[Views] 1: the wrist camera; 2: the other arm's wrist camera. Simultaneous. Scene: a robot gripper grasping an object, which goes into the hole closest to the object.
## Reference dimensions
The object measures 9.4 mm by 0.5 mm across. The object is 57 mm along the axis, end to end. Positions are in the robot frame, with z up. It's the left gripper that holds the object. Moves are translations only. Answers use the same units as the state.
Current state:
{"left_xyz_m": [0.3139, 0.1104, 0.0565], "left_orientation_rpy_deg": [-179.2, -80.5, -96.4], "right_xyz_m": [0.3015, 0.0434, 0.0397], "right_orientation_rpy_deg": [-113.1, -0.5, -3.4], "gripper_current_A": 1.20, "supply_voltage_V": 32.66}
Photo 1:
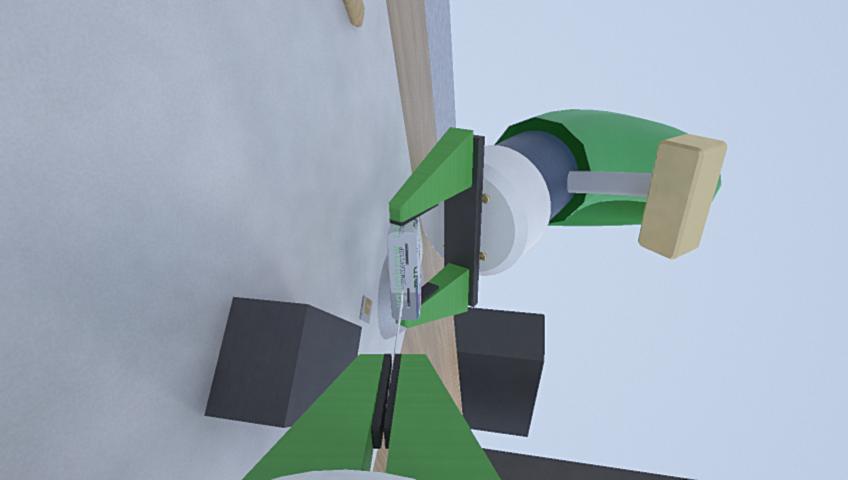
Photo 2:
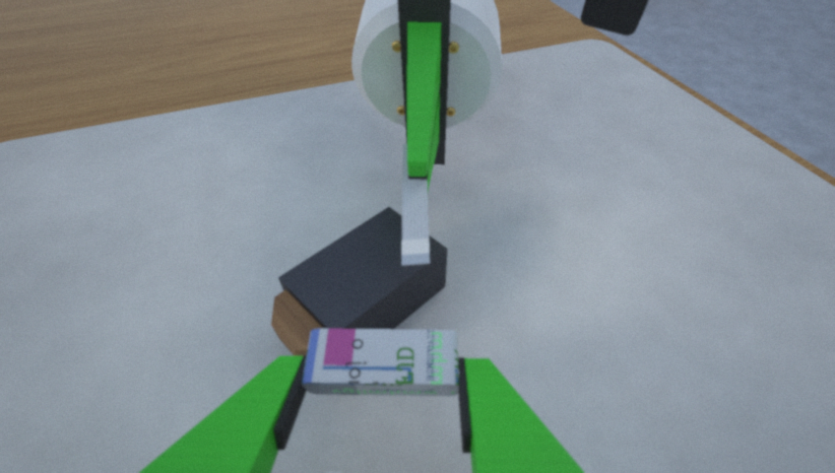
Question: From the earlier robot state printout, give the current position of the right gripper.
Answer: [0.3015, 0.0434, 0.0397]
